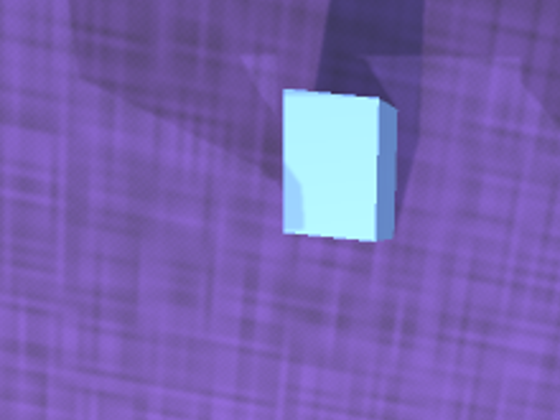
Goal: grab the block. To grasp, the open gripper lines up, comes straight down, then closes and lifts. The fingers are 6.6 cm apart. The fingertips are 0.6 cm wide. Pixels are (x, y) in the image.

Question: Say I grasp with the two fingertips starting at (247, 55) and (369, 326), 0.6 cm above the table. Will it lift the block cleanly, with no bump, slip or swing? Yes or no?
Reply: No
